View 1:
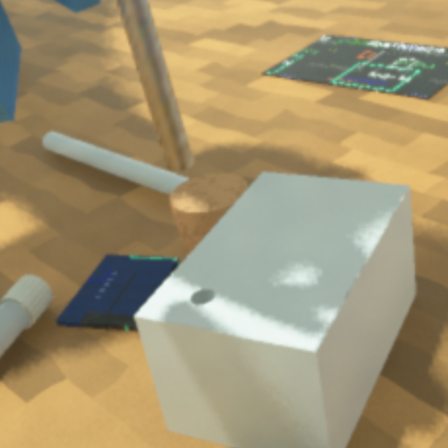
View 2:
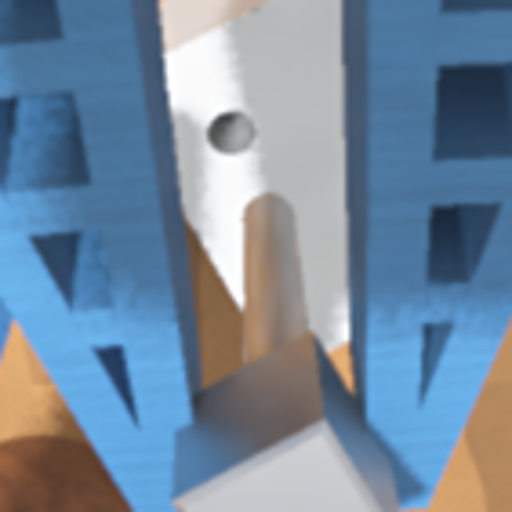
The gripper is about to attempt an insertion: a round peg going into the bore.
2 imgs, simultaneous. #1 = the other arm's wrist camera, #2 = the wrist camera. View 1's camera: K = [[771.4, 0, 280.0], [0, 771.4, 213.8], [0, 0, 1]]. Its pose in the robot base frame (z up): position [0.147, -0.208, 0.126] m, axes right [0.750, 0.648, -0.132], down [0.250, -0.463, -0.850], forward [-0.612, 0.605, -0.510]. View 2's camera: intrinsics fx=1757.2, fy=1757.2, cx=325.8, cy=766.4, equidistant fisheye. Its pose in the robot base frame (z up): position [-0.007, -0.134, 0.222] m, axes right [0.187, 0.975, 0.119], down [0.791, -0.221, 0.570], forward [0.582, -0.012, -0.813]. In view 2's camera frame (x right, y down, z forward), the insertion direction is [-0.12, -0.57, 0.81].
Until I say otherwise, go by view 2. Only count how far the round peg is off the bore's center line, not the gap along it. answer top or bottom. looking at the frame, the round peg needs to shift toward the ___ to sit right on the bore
top

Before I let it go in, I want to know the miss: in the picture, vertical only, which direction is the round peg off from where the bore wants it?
Down

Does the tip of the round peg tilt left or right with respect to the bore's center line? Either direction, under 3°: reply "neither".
right

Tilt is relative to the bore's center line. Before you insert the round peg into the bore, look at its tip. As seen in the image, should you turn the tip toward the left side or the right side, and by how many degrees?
The left side, 4 degrees

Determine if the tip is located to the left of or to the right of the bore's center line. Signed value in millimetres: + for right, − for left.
+1.3

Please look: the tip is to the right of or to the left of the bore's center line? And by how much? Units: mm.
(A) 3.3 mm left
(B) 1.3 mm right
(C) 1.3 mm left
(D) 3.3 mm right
B

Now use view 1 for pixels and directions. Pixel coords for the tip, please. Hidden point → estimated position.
(180, 164)

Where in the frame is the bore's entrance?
(202, 296)

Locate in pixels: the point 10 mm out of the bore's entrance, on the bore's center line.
(193, 256)

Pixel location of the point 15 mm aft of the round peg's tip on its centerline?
(158, 90)

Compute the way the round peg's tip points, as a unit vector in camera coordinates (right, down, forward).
[0.18, 0.82, 0.54]

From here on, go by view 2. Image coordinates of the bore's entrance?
(231, 133)

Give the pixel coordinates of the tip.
(268, 218)

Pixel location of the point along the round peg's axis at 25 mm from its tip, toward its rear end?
(274, 309)

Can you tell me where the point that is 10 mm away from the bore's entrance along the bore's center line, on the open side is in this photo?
(237, 156)

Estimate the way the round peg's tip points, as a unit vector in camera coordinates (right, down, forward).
[-0.05, -0.57, 0.82]

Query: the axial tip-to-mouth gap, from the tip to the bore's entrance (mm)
30.3

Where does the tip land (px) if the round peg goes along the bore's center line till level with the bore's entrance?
(243, 139)

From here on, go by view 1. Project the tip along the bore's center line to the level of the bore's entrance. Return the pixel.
(210, 295)
